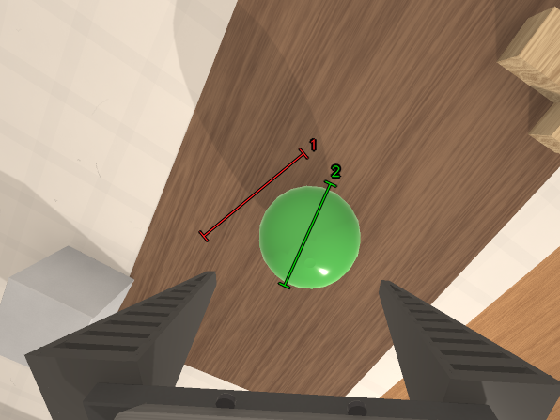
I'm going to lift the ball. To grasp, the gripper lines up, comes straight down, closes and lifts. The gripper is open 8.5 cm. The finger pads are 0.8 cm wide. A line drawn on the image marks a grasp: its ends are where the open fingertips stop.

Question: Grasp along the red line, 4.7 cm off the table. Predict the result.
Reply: The fingers miss it, and close on air.
